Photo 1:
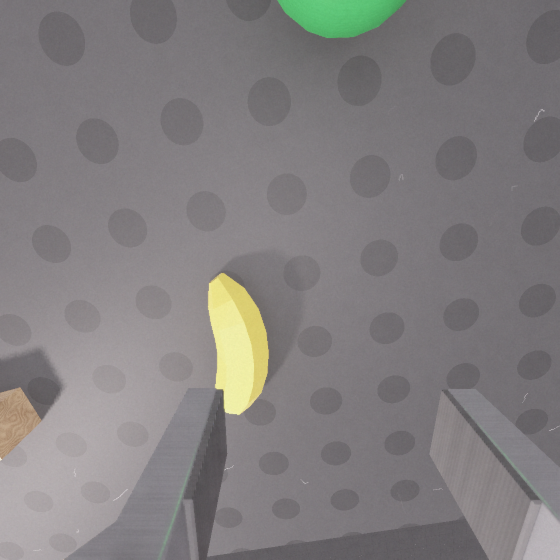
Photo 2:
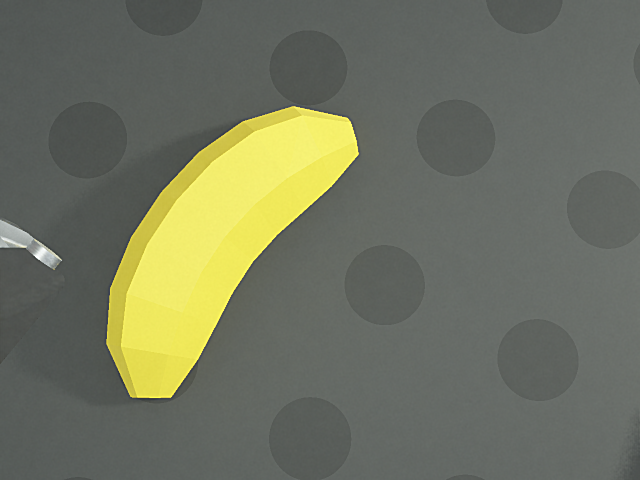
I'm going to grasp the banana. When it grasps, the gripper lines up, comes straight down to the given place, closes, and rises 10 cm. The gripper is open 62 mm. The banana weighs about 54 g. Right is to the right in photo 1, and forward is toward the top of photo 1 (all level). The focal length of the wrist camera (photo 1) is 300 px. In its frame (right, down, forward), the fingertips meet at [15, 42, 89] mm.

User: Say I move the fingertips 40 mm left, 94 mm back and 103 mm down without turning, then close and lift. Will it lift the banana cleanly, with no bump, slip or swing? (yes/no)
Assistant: no
